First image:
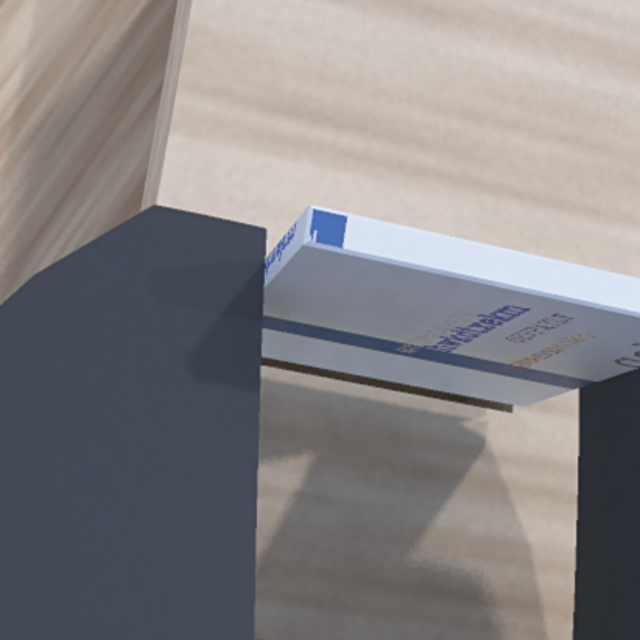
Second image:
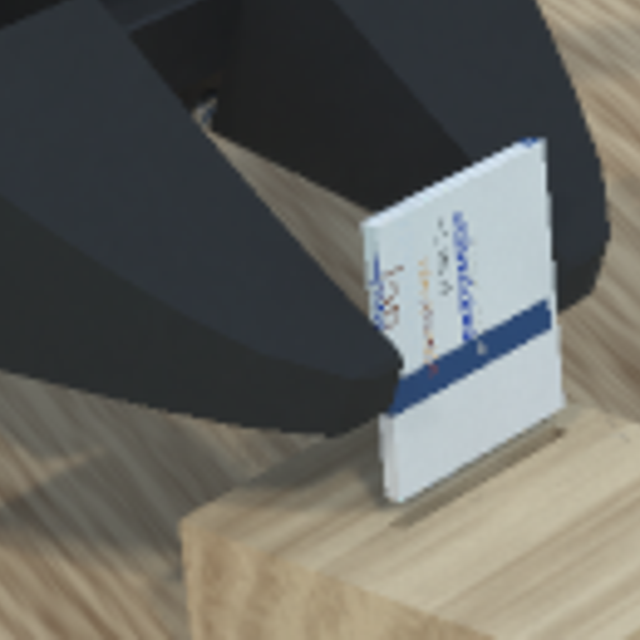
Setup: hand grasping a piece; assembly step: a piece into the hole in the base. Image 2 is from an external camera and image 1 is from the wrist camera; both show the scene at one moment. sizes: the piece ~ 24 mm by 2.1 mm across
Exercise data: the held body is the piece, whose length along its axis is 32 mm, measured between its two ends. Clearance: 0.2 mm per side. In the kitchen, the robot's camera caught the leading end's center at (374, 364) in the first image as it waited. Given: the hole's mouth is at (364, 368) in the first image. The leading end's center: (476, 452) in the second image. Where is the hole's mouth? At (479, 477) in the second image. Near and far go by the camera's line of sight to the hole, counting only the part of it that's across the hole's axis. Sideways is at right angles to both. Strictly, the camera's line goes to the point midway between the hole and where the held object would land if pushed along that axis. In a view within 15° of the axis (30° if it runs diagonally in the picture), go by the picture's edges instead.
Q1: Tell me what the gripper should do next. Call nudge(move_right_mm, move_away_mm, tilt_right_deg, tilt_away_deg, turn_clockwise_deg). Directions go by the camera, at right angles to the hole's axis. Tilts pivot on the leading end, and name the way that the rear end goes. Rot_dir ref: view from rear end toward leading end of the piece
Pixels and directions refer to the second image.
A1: nudge(0.1, -0.1, 0, 0, 0)
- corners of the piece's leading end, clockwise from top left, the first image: (216, 319), (526, 380), (523, 407), (211, 347)
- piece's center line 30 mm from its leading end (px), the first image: (516, 280)
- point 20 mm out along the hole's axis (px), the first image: (446, 321)
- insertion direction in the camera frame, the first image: [-0.30, 0.12, 0.95]
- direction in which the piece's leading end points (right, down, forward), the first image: [-0.29, 0.12, 0.95]
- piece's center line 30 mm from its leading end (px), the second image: (455, 197)
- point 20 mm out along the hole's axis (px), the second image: (465, 308)
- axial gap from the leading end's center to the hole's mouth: 2.9 mm
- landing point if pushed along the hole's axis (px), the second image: (478, 476)
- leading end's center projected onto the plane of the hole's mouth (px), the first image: (364, 370)
